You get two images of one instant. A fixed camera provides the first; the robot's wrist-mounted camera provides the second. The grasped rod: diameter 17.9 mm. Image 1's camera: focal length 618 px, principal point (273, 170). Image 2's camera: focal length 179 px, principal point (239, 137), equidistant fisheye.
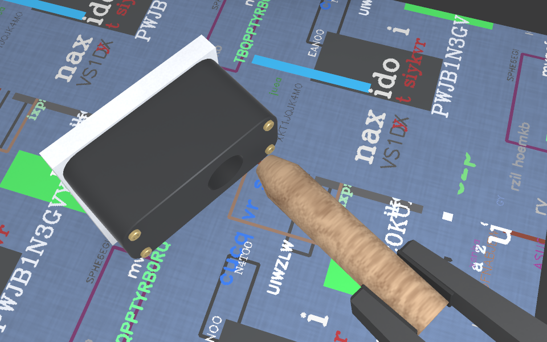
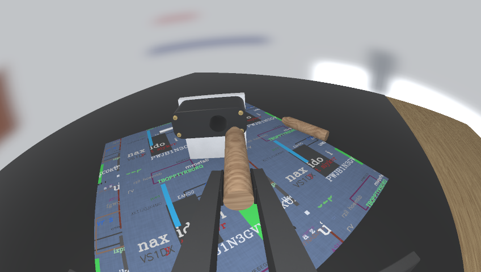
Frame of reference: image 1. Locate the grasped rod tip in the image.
(264, 164)

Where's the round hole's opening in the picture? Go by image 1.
(225, 172)

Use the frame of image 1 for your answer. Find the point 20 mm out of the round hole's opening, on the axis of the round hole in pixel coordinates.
(260, 207)

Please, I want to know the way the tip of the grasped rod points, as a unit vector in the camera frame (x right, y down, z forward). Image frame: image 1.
[-0.69, -0.64, 0.34]

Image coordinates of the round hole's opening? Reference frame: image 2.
(218, 123)

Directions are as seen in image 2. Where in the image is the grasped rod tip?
(234, 131)

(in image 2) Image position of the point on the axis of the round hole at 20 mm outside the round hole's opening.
(216, 133)

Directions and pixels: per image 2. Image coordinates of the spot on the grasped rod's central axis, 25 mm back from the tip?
(235, 144)

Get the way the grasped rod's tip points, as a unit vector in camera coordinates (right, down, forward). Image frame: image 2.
[-0.05, -0.49, 0.87]

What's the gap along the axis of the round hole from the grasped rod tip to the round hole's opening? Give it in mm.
5.2 mm

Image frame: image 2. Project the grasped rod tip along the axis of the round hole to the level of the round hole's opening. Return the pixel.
(234, 128)

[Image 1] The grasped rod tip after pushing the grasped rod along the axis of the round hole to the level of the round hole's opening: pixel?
(256, 155)

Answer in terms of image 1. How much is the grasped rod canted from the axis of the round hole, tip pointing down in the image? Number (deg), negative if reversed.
0.6

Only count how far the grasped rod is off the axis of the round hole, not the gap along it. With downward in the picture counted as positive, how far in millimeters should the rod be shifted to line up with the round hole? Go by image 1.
+13.4 mm

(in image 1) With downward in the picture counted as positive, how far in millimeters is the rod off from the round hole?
-13.4 mm

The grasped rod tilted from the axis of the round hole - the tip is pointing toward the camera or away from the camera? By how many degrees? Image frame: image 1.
0.5° away

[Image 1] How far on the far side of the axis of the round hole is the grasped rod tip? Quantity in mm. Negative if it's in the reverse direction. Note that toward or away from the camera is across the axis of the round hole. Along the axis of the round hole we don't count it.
10.6
